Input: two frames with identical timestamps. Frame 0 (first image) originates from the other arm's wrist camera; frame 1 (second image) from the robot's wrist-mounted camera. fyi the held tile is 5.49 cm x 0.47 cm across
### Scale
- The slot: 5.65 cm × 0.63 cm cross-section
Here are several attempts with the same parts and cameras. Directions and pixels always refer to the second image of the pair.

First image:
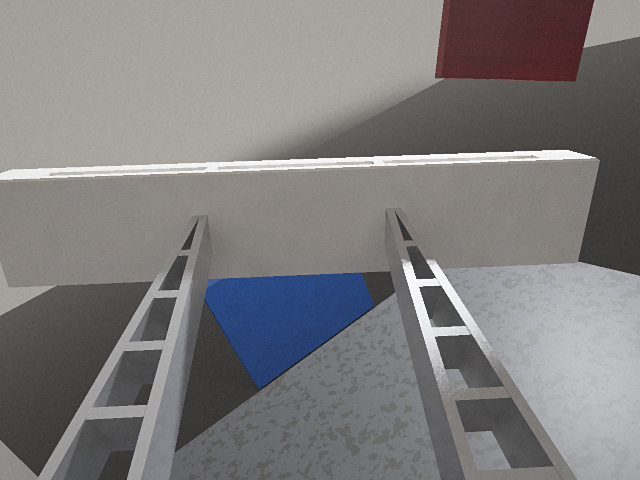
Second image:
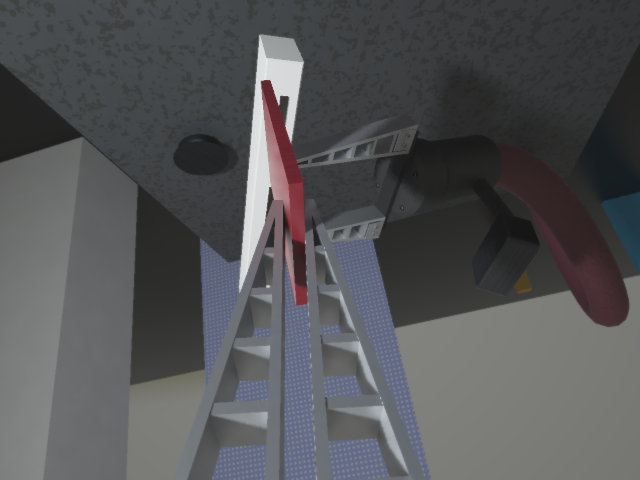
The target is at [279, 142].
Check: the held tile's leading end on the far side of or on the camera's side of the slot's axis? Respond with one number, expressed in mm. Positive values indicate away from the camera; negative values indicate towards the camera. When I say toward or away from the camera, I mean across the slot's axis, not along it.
-20

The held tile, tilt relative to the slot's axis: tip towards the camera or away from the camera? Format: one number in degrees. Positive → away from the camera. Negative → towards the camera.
3

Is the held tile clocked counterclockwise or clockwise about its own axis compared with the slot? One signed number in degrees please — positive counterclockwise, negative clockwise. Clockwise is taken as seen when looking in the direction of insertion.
10

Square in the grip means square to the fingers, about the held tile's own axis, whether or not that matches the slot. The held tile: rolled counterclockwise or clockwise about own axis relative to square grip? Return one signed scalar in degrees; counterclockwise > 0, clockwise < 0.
0

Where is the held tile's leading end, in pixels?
[270, 134]

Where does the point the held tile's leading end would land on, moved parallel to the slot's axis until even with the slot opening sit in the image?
[265, 112]

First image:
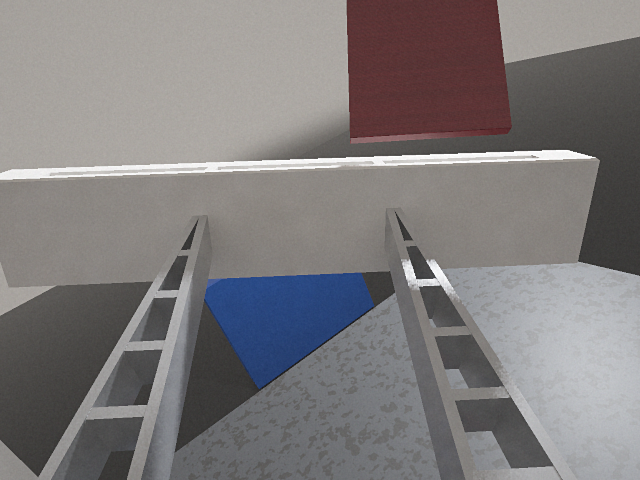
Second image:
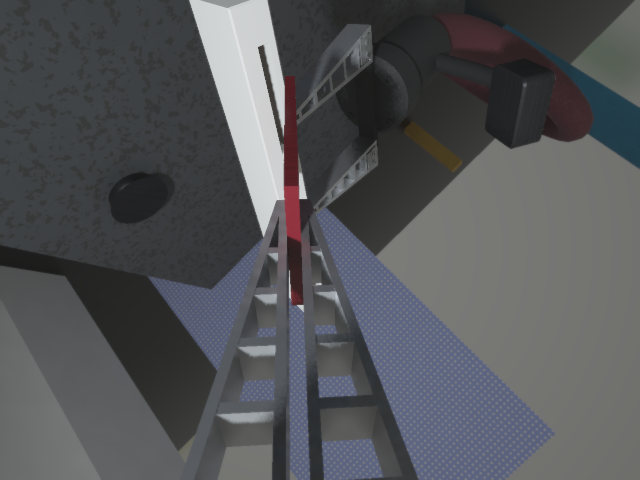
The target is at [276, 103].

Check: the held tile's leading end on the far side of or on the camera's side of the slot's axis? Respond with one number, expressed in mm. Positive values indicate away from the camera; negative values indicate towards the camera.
10

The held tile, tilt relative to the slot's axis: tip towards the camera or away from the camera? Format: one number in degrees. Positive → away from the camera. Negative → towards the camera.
27

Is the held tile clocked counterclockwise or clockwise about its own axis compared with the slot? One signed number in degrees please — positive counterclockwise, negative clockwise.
-9

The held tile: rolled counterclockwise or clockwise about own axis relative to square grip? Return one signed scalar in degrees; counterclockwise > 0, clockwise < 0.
0

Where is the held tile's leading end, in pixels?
[292, 130]

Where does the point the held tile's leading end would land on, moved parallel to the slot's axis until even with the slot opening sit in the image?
[283, 125]

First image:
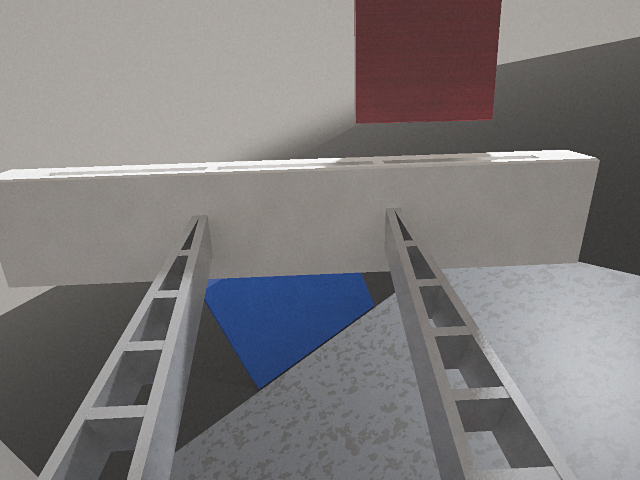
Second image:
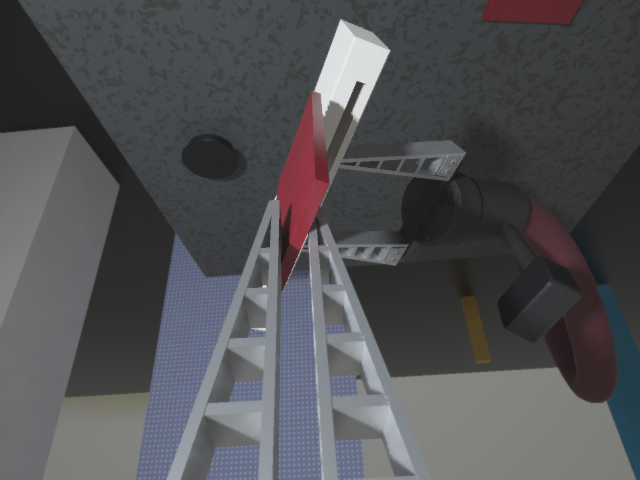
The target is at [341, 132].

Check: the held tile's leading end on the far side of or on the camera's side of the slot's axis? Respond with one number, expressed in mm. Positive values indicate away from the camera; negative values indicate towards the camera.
-8

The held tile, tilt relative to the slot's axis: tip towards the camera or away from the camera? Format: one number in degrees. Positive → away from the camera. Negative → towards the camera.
4

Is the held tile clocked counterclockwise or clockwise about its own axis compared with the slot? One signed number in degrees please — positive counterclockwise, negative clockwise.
0

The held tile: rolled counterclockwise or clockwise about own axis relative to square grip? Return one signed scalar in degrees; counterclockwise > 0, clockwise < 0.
-21

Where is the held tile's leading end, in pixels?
[297, 142]

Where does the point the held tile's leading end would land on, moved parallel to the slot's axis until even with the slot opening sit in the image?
[295, 133]
